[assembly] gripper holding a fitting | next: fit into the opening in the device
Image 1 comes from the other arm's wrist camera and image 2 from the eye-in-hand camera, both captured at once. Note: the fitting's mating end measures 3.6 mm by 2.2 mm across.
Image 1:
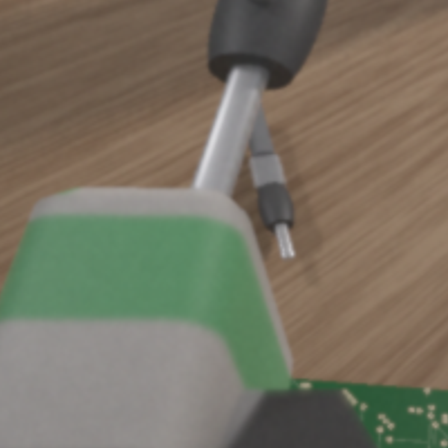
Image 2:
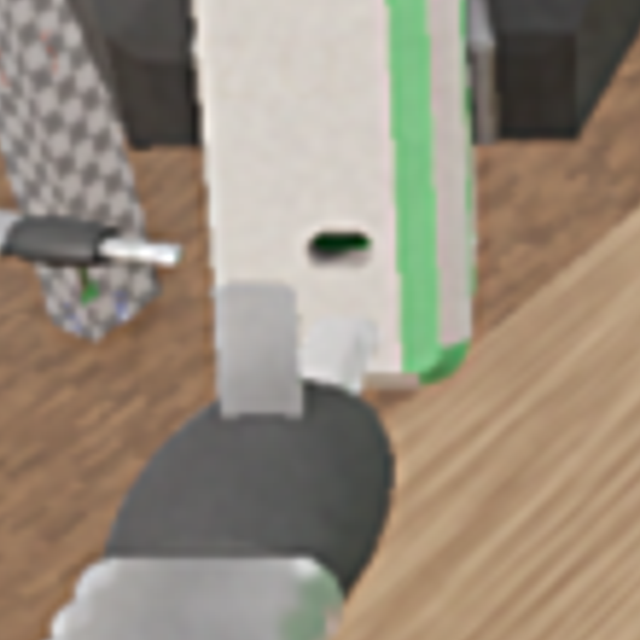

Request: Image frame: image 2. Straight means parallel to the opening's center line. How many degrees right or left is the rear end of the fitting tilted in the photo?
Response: 6° left.
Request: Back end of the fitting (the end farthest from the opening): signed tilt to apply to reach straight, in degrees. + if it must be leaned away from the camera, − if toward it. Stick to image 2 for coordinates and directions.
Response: 2°
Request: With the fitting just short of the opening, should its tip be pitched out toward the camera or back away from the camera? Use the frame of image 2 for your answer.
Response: Out toward the camera
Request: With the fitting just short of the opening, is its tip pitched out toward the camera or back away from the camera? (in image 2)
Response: Back away from the camera
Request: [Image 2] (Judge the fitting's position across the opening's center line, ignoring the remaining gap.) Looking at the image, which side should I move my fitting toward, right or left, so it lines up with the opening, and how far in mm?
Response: Left, 1.2 mm
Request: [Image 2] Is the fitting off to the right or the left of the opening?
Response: It's off to the right.
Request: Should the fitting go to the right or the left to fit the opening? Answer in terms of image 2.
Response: It should go to the left.
